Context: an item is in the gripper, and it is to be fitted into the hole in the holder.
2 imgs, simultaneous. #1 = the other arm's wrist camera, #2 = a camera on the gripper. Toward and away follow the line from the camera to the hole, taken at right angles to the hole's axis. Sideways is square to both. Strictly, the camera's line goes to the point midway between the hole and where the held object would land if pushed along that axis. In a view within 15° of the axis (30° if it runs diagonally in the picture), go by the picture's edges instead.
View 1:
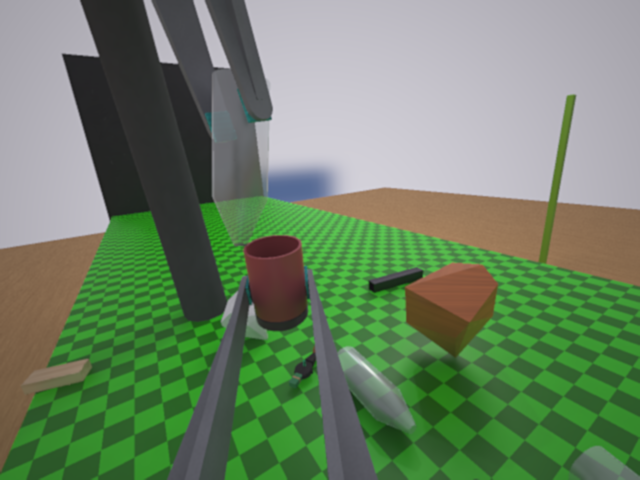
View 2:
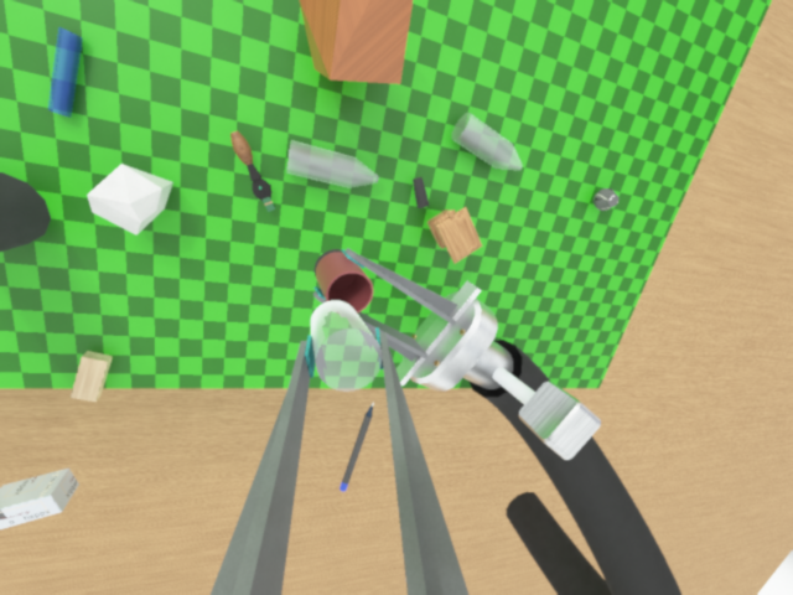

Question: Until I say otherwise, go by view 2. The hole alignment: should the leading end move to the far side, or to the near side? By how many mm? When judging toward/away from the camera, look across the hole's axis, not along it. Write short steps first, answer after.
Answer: View 2: leading end at (330, 313), hole at (350, 293)
View 1: leading end at (240, 244), hole at (272, 245)
Let g be the gap along the axis, d the offset away from view 2's camera, and s the offset to the right in view 2
s ≈ -16.3 mm
In view 2 it looks 4.4 mm out along the axis: 0.48 g + 0.87 d + 0.07 s = 4.4
In view 1 it looks 2.9 mm out along the axis: 0.92 g - 0.32 d - 0.23 s = 2.9
Solving: g = 1.1 mm, d = 5.8 mm
So: 5.8 mm to the near side

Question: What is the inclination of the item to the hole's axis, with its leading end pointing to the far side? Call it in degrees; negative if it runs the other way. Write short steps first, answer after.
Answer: If it were straight, the item would be seen about 30° from end-on
It's seen about 15° from end-on
Its tail end leans 30 - 15 = 15° to the near side, so its leading end points to the far side
So: 15
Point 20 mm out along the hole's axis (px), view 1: (267, 208)
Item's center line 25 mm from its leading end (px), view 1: (240, 196)
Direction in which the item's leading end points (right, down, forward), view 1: [-0.06, 0.98, 0.17]
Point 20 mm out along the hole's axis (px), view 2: (359, 308)
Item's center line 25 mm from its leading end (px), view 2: (335, 324)
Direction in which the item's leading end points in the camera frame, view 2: [-0.27, -0.19, 0.94]
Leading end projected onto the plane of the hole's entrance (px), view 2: (330, 313)
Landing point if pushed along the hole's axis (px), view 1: (240, 246)
